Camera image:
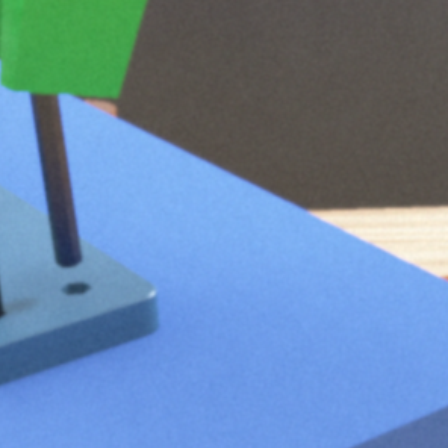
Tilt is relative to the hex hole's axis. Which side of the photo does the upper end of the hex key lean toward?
The left.
